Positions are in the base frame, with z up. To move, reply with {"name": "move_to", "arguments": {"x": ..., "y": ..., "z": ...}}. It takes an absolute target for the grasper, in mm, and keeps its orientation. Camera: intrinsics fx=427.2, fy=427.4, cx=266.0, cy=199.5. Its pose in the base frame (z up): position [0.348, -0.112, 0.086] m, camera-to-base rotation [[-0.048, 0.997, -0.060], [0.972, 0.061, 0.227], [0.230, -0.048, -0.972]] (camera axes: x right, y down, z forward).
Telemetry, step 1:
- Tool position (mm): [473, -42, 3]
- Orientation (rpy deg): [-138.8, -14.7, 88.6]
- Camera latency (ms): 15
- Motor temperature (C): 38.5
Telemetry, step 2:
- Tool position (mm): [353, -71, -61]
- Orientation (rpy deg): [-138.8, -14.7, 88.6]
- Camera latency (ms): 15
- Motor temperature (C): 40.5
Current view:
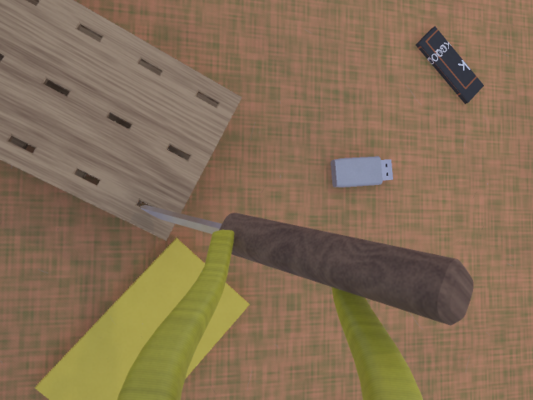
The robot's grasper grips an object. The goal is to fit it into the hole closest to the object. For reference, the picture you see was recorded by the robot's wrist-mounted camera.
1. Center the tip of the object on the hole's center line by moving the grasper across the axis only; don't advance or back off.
{"name": "move_to", "arguments": {"x": 352, "y": -70, "z": -61}}
